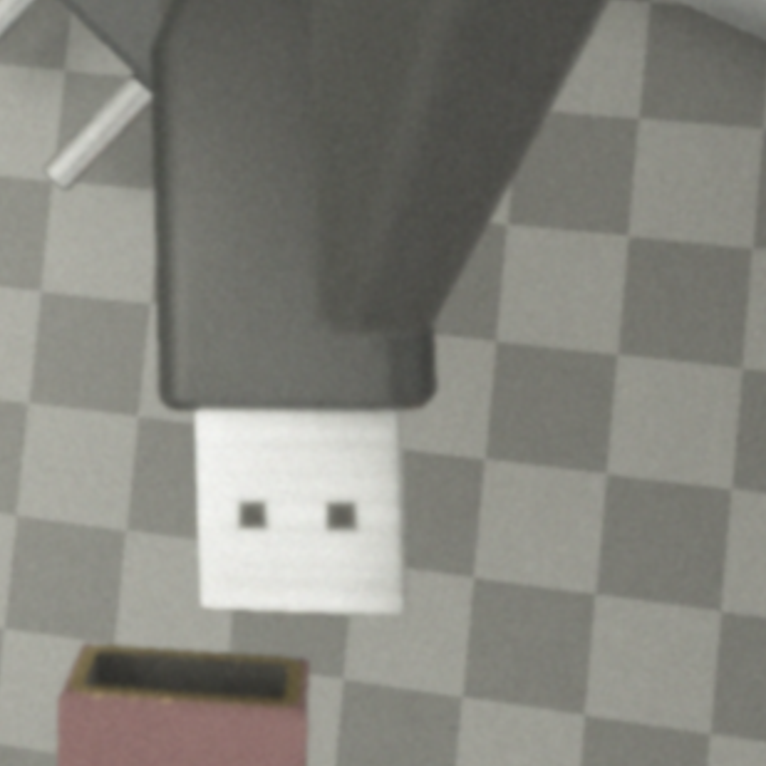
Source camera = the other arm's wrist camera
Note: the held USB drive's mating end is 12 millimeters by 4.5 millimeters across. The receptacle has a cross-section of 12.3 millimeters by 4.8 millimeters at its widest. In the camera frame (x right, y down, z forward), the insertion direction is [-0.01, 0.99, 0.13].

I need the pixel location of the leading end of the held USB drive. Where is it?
(304, 604)

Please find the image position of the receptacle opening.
(187, 675)

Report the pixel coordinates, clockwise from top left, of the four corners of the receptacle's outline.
(96, 650), (289, 663), (285, 701), (81, 686)

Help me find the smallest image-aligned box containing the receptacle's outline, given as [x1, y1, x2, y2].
[81, 650, 289, 701]

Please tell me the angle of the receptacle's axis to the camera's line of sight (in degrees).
63°

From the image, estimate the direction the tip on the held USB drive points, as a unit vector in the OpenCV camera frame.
[0.02, 1.00, -0.06]

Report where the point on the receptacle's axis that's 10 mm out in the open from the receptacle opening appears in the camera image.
(189, 519)

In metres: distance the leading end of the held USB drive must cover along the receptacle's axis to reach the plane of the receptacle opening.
0.0053 m

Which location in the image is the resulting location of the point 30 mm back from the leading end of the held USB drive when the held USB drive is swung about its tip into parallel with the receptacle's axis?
(317, 106)

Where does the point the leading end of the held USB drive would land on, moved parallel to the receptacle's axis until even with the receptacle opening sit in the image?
(302, 688)

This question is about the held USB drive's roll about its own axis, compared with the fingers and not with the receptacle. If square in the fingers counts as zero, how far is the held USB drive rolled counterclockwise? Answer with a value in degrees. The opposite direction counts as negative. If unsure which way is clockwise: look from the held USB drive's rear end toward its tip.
-30

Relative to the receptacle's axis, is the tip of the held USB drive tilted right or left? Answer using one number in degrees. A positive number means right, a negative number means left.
+3

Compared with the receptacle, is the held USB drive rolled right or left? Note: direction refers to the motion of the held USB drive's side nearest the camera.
Left

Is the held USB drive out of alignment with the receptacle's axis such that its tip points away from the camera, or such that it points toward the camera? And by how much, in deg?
Toward, 11°

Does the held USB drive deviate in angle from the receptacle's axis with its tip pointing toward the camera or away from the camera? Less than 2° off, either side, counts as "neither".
Toward

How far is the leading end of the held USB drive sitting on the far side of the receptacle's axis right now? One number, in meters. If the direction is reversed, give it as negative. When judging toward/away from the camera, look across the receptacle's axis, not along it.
-0.0012

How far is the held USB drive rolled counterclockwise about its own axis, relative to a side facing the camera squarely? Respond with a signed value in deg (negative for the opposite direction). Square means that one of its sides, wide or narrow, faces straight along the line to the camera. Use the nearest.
-9

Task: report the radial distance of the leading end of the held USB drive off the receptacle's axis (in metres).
0.0072 m
